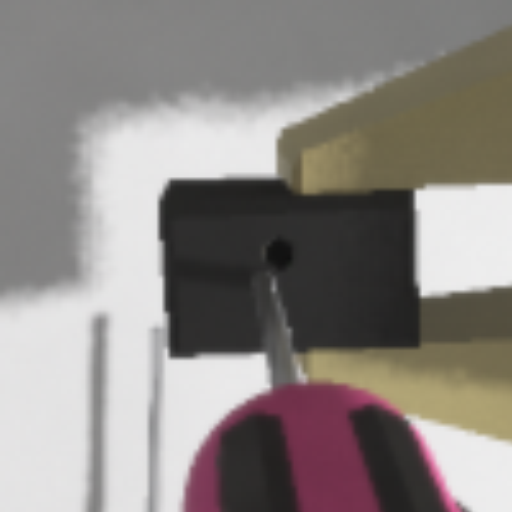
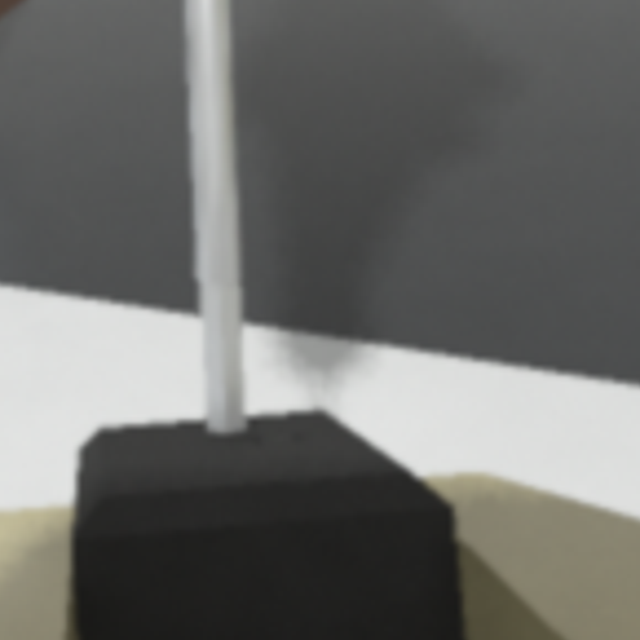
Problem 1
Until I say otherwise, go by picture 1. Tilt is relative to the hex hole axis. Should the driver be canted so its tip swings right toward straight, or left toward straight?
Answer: Right
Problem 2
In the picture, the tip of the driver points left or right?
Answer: left
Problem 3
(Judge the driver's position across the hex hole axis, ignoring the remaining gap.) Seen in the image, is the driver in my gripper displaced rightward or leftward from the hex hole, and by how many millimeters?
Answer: Leftward, 2 mm
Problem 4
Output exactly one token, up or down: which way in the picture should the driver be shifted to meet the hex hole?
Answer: up
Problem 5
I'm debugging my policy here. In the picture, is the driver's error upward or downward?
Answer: Downward
